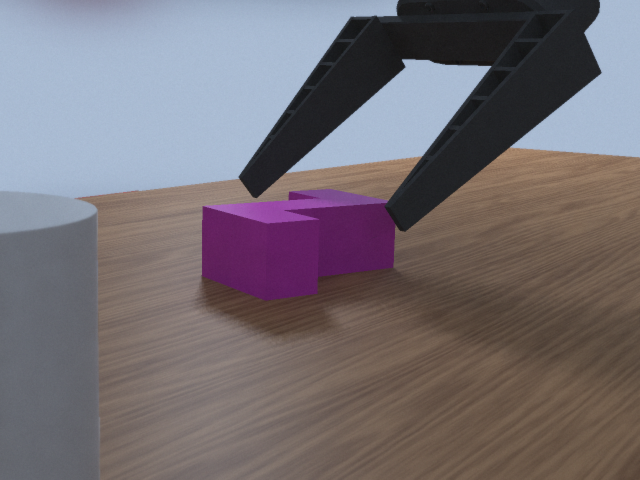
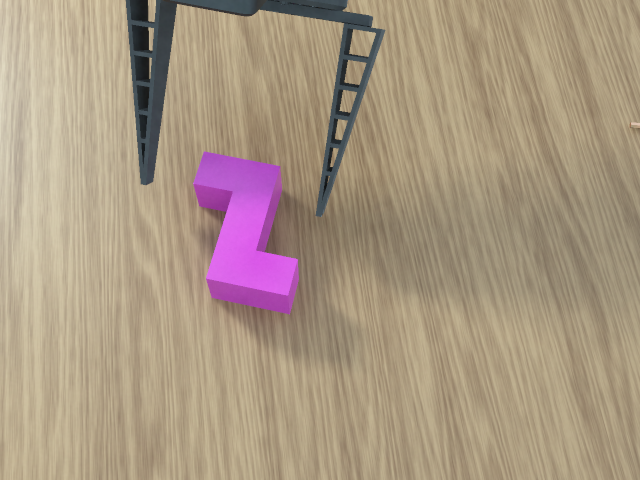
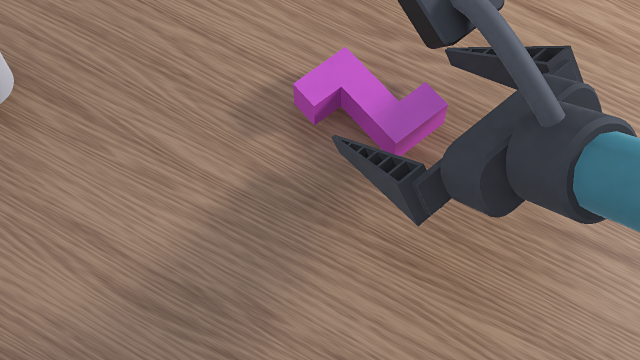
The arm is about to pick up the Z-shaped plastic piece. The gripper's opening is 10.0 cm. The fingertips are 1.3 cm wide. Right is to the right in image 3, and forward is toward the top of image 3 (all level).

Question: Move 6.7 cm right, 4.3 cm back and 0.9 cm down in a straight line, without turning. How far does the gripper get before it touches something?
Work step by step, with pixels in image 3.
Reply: Path of the gripper's tip: (394, 99) to (495, 161)
Height above the table: 2.7 cm to 1.7 cm
Nothing is in the way.
Answer: All the way
